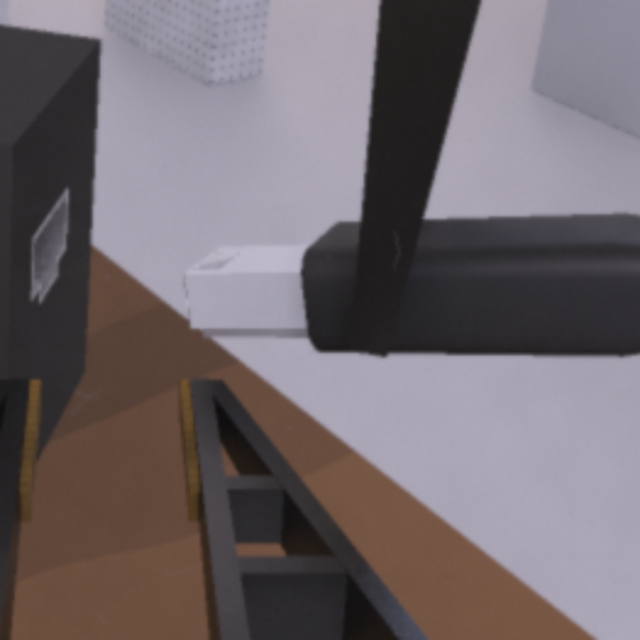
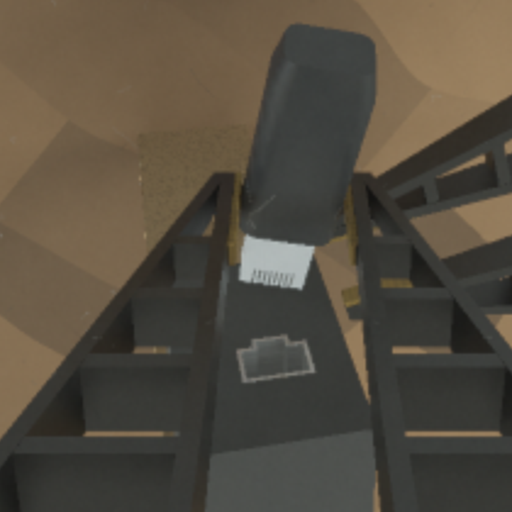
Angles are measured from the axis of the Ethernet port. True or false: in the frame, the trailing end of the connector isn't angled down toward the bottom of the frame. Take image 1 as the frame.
True

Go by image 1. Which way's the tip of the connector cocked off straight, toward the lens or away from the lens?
Away

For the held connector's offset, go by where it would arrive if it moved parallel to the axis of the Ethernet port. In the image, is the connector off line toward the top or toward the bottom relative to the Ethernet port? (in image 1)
Toward the bottom

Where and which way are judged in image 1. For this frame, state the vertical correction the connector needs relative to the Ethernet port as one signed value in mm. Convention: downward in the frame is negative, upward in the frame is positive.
+1.8 mm

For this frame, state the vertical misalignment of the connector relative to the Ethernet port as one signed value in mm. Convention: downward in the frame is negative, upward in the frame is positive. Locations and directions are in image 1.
-1.8 mm

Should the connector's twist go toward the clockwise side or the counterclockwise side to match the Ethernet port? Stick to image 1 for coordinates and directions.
counterclockwise

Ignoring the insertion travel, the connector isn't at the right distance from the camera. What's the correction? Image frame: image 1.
Bring it closer to the camera.
